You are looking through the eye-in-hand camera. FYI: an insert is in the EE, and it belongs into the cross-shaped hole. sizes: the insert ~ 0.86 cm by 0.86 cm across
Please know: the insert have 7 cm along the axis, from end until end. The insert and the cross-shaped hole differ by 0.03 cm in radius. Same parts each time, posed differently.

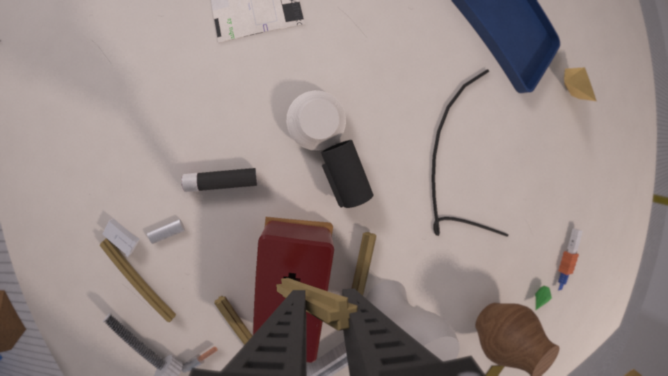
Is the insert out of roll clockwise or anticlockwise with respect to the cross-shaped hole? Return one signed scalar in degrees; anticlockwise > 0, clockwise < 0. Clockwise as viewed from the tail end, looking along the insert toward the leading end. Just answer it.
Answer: +8
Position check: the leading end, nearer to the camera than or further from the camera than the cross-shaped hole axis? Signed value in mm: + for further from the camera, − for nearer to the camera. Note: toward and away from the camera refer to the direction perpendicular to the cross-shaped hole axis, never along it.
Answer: -2.7
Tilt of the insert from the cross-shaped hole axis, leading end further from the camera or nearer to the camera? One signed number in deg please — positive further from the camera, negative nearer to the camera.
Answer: +24

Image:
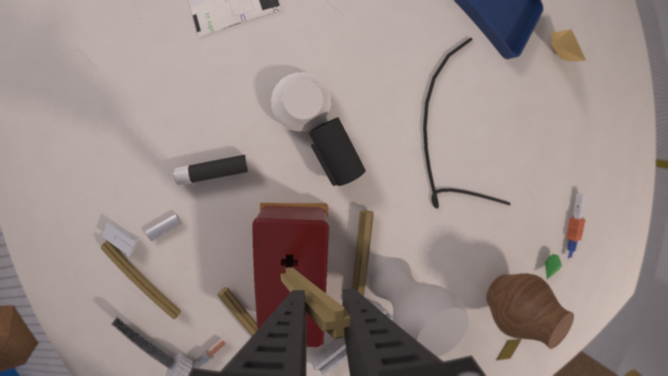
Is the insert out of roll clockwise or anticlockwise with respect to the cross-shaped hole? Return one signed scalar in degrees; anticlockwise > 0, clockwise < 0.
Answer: +3
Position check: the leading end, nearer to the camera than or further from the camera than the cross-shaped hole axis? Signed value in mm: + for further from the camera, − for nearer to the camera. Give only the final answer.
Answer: +1.5
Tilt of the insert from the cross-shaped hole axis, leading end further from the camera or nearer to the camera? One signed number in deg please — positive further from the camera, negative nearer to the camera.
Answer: +18

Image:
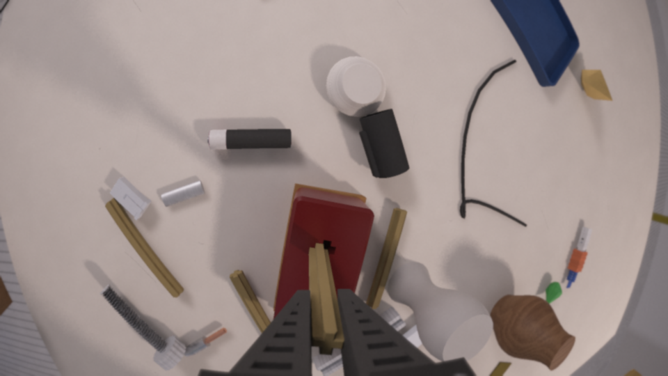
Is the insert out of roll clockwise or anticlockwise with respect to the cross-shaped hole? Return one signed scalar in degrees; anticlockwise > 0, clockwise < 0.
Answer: +3
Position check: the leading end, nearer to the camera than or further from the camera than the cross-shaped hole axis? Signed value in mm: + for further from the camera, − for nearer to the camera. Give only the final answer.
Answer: +0.2
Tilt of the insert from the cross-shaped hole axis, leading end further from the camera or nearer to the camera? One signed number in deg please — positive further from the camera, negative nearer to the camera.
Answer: 0

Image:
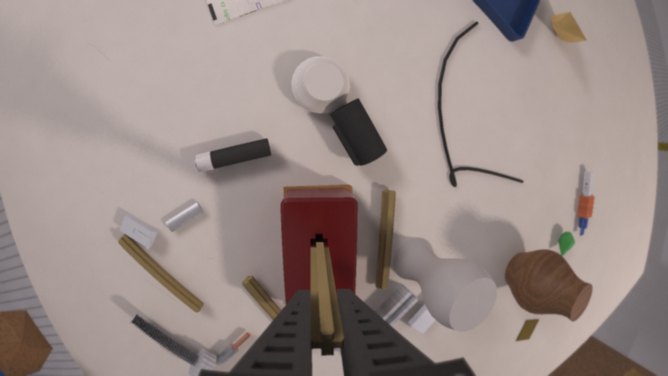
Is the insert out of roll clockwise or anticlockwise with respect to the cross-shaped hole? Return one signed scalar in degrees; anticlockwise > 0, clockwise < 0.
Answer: 0
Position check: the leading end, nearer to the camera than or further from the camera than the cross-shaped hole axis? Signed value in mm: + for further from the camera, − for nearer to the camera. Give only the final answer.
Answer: 0.0
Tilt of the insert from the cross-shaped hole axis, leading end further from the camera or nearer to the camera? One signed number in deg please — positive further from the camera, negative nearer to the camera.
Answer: 0

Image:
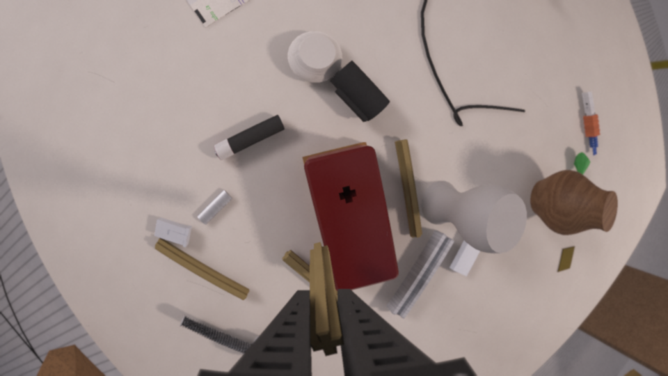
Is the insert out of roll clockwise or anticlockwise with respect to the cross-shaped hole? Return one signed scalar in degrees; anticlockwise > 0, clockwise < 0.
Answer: +2
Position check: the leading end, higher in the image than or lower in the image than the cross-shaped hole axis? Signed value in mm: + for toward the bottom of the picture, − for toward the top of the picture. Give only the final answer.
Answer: +22.6
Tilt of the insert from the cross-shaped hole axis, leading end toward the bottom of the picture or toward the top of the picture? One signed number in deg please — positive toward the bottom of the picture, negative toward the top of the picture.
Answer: 0
